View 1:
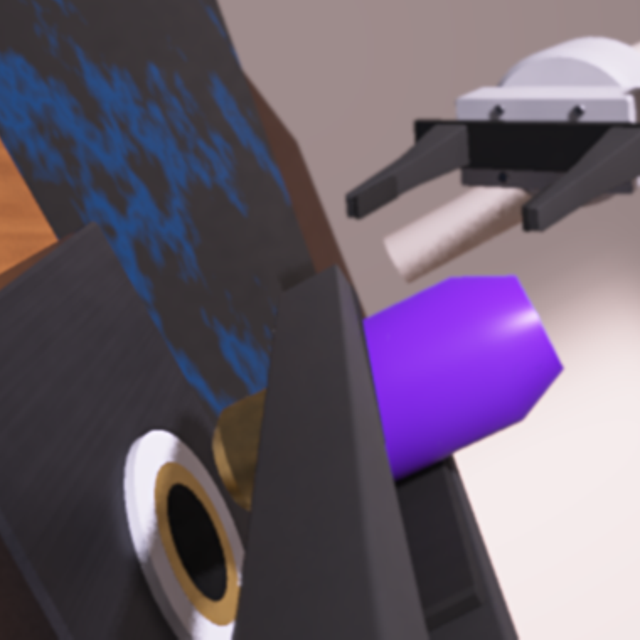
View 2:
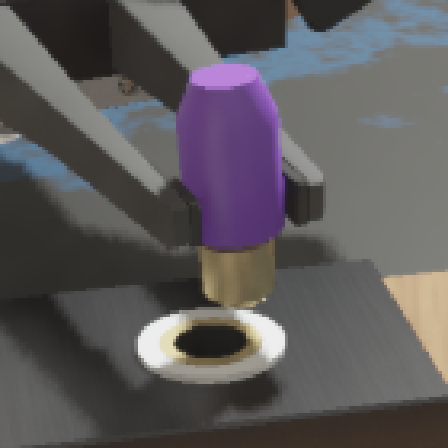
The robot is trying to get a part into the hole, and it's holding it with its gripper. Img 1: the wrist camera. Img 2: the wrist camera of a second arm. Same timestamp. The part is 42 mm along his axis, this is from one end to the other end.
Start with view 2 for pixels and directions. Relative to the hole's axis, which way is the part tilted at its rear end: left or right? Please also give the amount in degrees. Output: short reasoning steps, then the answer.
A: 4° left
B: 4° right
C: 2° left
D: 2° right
Leading end at [240, 296]
30 mm back along its center line: [228, 141]
If it were straight, that would be at [235, 140]
The difference has a component of 6.6 px left
At about 5.7 px/mm, that's 6.6 / 5.7 = 1.2 mm
Its rear end leans asin(1.2 / 30) = 2° that way, so its leading end points right
=> C
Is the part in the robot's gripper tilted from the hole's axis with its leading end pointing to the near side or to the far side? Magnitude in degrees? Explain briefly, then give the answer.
Leading end at [240, 296]
30 mm back along its center line: [228, 141]
If it were straight, that would be at [235, 140]
The difference has a component of 0.9 px to the near side
At about 2.06 px/mm, that's 0.9 / 2.06 = 0.4 mm
Its rear end leans asin(0.4 / 30) = 1° that way, so its leading end points to the far side
=> 1° to the far side
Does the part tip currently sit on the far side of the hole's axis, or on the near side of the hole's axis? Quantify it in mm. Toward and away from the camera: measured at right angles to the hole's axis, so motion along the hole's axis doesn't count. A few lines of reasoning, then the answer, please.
View 2: leading end at [240, 296], hole at [210, 341]
View 1: leading end at [231, 468], hole at [197, 540]
Let g be the gap along the axis, d the offset away from view 2's camera, and s the offset to the right in view 2
s ≈ 5.8 mm
In view 2 it looks 8.0 mm out along the axis: 0.89 g + 0.45 d = 8.0
In view 1 it looks 6.9 mm out along the axis: 0.92 g - 0.37 d - 0.08 s = 6.9
Solving: g = 8.4 mm, d = 1.1 mm
=> 1.1 mm to the far side
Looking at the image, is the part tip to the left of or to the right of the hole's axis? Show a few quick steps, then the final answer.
Leading end at [240, 296], hole at [210, 341]
Gap along the axis ≈ 8.4 mm
Pushed straight in, it lands at [241, 337]
Its miss has a component of 30.8 px right
Scale that way ≈ 5.28 px/mm
Offset = 30.8 / 5.28 = 5.8 mm
=> Right
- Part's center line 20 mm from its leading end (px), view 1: [376, 399]
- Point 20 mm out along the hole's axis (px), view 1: [337, 467]
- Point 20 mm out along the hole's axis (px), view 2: [206, 242]
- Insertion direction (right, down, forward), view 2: [0.03, 0.81, 0.59]
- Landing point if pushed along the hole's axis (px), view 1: [173, 499]
